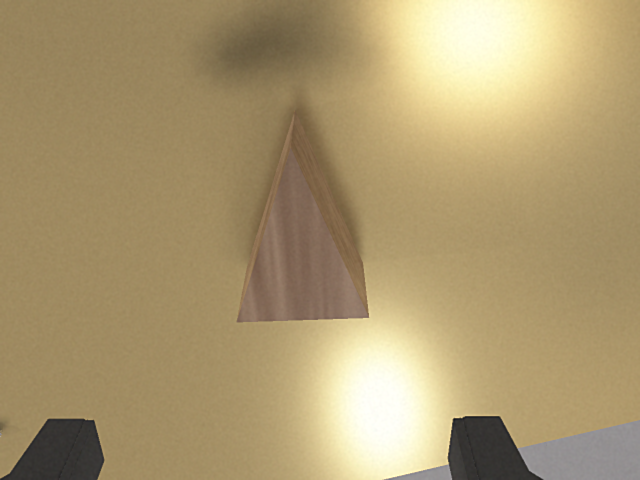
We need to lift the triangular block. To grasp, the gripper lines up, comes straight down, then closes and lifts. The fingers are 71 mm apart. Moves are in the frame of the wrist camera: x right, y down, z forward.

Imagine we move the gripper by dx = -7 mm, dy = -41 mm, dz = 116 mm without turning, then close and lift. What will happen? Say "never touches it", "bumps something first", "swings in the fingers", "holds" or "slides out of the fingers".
holds

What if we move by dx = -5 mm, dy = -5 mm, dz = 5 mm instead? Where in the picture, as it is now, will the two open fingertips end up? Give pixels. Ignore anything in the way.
(86, 407) and (421, 406)

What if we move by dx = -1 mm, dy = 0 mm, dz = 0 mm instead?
(94, 439) and (444, 437)
